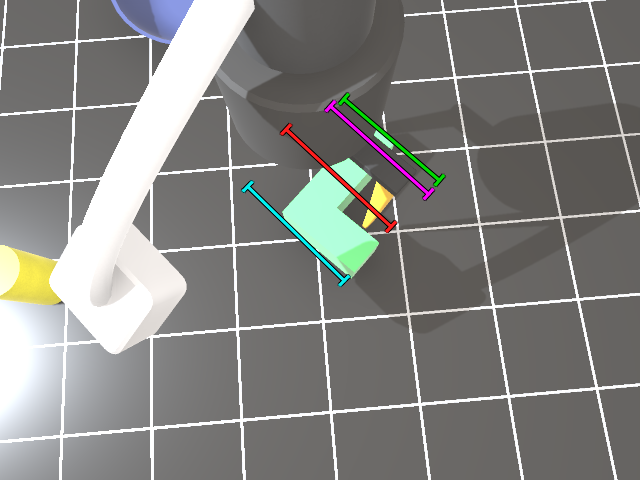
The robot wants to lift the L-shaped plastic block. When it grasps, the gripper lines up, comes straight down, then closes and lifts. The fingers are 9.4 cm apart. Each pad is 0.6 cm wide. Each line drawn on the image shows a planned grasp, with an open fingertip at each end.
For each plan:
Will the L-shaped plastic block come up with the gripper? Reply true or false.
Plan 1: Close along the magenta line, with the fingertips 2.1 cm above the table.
true
